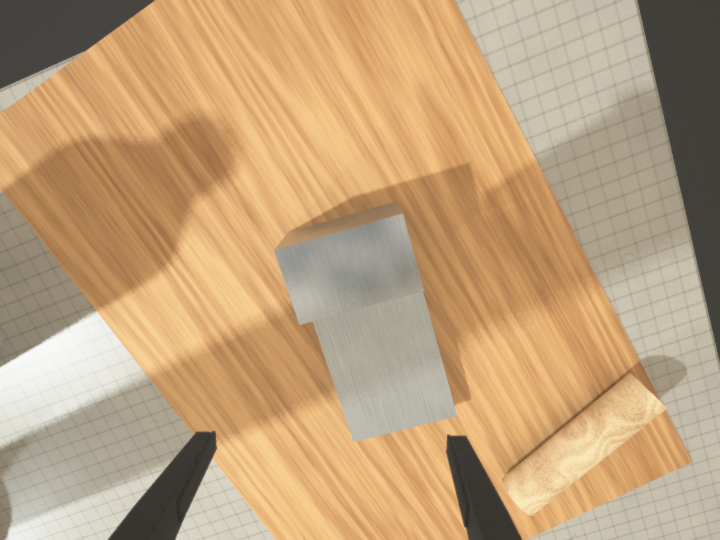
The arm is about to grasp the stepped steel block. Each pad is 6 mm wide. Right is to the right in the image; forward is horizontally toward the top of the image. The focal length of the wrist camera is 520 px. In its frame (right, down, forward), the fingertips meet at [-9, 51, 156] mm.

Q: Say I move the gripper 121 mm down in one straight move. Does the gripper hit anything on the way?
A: Yes

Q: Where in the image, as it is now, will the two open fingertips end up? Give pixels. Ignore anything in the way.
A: [281, 306] and [412, 308]
